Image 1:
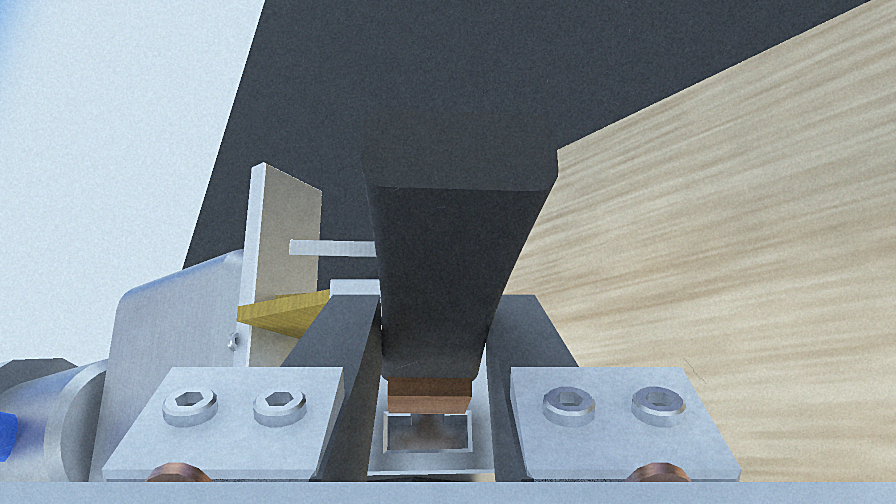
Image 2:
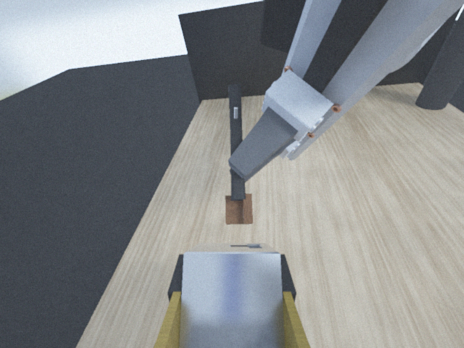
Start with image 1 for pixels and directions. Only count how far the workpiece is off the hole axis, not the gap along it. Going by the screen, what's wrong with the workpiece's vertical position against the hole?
It's high

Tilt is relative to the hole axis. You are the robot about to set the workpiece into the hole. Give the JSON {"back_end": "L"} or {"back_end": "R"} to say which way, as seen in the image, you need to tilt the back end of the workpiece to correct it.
{"back_end": "L"}
